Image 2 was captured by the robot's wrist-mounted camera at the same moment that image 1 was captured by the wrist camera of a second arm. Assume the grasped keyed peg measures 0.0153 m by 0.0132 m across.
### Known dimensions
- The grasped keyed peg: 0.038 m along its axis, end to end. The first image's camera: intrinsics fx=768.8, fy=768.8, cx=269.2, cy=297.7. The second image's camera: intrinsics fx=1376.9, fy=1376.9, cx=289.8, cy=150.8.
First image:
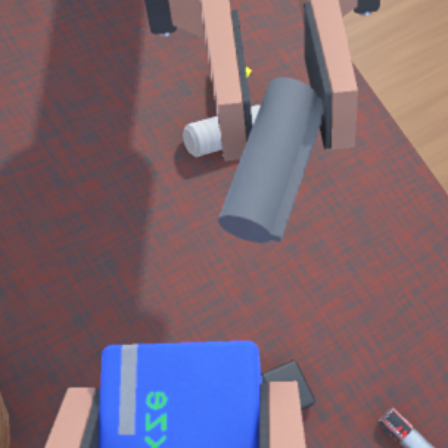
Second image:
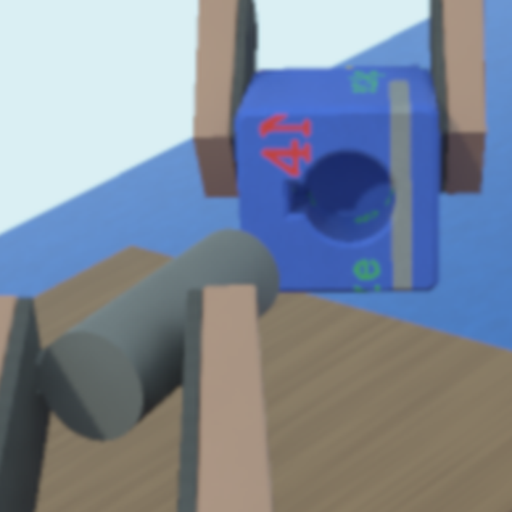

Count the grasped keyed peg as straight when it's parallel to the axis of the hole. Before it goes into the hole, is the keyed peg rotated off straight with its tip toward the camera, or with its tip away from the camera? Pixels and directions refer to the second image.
It's rotated with its tip toward the camera.
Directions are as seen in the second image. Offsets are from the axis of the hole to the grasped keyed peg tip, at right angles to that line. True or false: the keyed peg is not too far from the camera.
False
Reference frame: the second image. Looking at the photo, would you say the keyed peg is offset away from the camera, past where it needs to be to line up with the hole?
Yes
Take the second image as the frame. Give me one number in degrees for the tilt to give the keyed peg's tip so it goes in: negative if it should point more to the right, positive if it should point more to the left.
+18.9°
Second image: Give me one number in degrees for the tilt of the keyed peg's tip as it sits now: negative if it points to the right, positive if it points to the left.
-18.9°
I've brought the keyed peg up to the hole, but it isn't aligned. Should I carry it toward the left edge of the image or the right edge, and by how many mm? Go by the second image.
The right edge, 14 mm
